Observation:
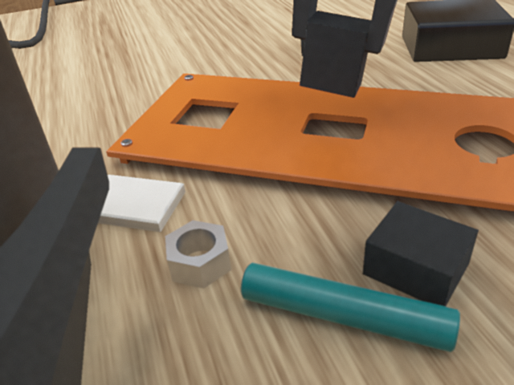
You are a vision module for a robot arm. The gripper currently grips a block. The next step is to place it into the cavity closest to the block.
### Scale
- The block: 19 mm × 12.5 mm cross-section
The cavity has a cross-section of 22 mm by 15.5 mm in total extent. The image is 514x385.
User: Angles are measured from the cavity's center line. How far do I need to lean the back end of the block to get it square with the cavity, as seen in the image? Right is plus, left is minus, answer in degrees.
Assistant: -7°
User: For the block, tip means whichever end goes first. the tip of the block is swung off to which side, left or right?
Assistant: left
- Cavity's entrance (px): [334, 125]
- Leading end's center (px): [330, 84]
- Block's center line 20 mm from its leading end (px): [340, 25]
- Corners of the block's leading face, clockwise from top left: [308, 71], [361, 83], [354, 98], [298, 85]
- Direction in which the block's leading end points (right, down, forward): [-0.06, 0.78, 0.62]
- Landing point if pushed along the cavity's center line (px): [329, 125]
